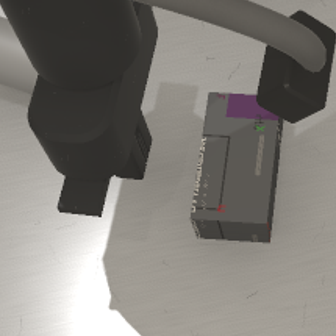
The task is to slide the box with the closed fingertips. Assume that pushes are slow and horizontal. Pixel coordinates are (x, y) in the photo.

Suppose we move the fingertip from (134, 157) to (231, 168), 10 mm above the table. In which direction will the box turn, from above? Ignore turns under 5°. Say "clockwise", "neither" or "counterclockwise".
neither
